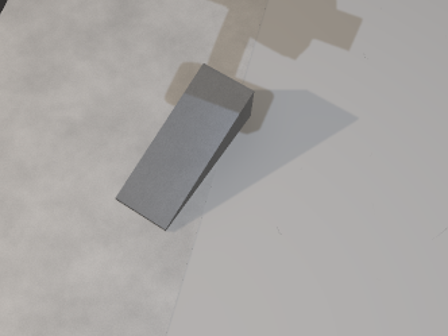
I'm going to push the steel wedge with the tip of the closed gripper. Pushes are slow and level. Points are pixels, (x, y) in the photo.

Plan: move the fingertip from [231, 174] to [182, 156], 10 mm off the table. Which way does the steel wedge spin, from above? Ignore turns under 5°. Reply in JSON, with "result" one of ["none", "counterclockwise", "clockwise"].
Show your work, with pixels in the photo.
In the photo, it goes mostly left.
The center of mass is at [197, 133].
The push's line passes below the center of mass.
Pushing left, below the center of mass, turns it clockwise.
Answer: {"result": "clockwise"}
